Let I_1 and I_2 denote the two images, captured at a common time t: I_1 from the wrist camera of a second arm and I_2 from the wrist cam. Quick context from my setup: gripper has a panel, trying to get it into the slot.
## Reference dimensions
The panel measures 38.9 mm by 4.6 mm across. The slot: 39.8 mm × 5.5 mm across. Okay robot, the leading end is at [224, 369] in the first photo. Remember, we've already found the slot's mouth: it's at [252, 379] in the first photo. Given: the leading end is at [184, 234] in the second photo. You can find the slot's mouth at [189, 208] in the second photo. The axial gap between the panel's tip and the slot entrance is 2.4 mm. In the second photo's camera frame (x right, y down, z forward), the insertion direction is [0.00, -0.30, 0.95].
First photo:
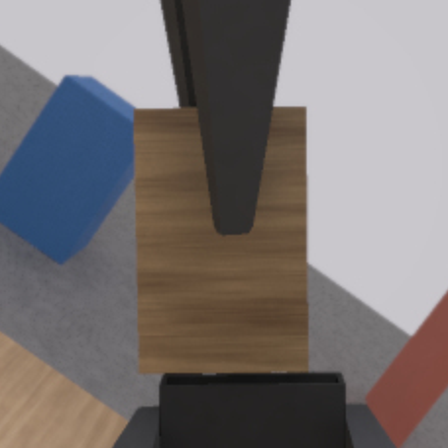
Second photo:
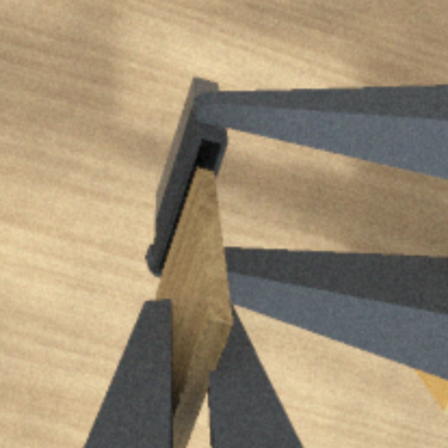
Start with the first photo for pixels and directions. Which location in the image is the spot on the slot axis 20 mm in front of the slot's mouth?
[251, 294]

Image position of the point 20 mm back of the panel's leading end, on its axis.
[222, 284]

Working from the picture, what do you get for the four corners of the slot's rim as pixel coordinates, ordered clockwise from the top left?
[168, 376], [335, 373], [338, 382], [165, 384]

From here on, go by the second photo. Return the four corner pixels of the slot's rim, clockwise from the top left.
[201, 138], [222, 144], [178, 273], [158, 268]

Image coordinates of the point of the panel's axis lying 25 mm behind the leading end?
[185, 291]

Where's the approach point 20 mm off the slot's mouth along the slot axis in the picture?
[191, 249]

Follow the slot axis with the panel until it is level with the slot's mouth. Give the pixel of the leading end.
[184, 229]

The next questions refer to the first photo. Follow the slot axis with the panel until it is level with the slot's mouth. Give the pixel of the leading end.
[224, 380]

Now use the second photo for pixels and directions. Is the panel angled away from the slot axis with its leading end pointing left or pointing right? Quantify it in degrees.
0°

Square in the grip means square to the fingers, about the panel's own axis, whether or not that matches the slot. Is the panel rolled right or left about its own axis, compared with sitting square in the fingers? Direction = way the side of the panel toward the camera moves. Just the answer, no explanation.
Right

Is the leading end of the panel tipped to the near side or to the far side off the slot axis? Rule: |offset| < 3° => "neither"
neither

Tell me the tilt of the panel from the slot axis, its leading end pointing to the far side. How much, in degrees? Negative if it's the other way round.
0

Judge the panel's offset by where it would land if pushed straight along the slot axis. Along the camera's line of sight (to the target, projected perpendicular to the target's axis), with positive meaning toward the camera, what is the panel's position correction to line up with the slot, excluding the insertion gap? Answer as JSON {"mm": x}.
{"mm": 6.3}

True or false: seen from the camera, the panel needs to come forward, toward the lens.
True

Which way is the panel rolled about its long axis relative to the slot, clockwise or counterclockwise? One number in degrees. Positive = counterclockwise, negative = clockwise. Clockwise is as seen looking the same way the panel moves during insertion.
0

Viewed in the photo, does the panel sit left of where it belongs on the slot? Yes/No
Yes

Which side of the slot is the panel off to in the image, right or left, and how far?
Left, 1.7 mm
